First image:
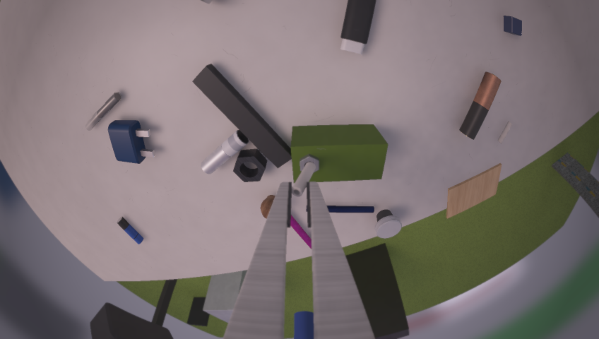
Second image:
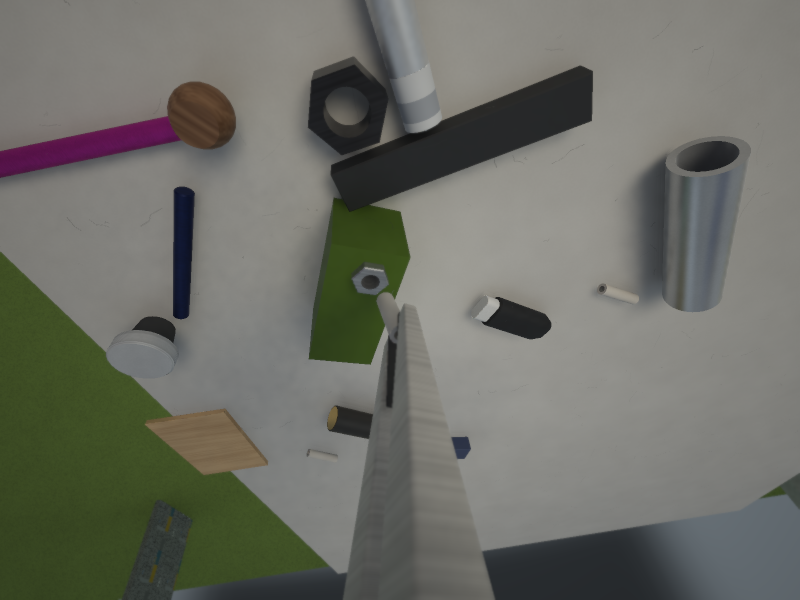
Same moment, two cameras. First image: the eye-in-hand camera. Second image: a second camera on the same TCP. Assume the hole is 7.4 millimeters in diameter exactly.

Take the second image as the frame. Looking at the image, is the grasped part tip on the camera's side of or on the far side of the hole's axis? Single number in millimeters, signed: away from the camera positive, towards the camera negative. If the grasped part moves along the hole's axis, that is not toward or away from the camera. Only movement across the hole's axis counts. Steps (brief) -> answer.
The second image: tip at x=385, y=300, hole at x=370, y=282
The first image: tip at x=310, y=166, hole at x=309, y=166
Let g be the gap along the axis, d the offset away from the second image's camera, and s the offset to the right in the second image
s ≈ 5.0 mm
In the second image it looks 7.2 mm out along the axis: 0.64 g + 0.77 d - 0.02 s = 7.2
In the first image it looks 0.7 mm across the axis (right is positive): 0.96 d - 0.28 s = 0.7
Solving: g = 8.8 mm, d = 2.2 mm
Answer: 2.2
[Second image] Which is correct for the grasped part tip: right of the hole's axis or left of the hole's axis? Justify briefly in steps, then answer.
Tip at x=385, y=300, hole at x=370, y=282
Gap along the axis ≈ 8.8 mm
Pushed straight in, it lands at x=383, y=285
Its miss has a component of 12.7 px right
Scale that way ≈ 2.53 px/mm
Offset = 12.7 / 2.53 = 5.0 mm
Answer: Right
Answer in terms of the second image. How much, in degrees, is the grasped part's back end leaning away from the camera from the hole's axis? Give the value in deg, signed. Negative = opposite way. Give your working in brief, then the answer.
If it were straight, the grasped part would be seen about 43° from end-on
It's seen about 26° from end-on
Its back end leans 43 - 26 = 17° towards the camera, so its tip points away from the camera
Answer: -17
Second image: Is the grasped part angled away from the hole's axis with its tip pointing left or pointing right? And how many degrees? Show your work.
Tip at x=385, y=300
20 mm back along its center line: x=395, y=324
If it were straight, that would be at x=389, y=339
The difference has a component of 6.9 px right
At about 2.96 px/mm, that's 6.9 / 2.96 = 2.3 mm
Its back end leans asin(2.3 / 20) = 7° that way, so its tip points left
Answer: 7° left
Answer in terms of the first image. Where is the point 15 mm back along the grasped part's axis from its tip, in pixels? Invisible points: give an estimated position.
x=303, y=179
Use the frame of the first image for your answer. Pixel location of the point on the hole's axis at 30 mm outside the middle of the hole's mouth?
x=311, y=194
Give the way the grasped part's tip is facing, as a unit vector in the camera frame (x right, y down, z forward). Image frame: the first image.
[0.32, -0.53, 0.78]
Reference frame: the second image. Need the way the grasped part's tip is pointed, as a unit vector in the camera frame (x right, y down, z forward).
[-0.21, -0.41, 0.89]
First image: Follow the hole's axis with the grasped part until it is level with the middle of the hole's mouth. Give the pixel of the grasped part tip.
x=310, y=159
